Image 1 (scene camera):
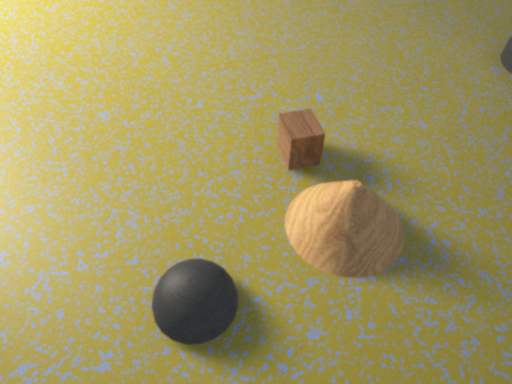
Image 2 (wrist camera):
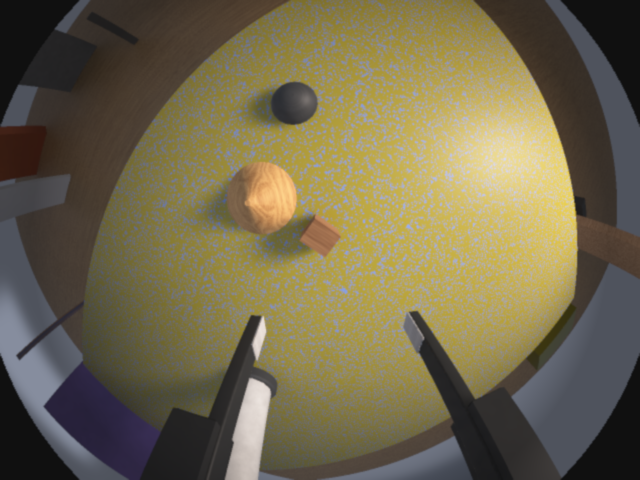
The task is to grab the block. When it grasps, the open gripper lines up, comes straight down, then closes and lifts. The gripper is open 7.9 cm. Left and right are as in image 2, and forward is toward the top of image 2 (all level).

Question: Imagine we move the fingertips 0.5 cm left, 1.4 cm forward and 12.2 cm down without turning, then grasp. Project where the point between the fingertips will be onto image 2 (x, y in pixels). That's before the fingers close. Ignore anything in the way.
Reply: [322, 238]

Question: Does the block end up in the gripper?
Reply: Yes

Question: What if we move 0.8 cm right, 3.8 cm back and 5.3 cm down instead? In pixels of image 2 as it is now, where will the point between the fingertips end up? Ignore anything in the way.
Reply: [339, 320]

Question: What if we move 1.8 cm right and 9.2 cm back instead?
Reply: [352, 405]

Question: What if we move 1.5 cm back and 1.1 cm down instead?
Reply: [334, 332]

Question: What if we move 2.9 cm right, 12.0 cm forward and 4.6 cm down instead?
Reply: [377, 116]

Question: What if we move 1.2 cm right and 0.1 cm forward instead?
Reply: [358, 323]

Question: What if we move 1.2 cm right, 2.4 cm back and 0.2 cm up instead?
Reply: [355, 355]

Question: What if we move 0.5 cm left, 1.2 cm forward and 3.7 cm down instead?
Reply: [324, 276]

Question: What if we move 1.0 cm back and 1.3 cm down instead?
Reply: [334, 324]
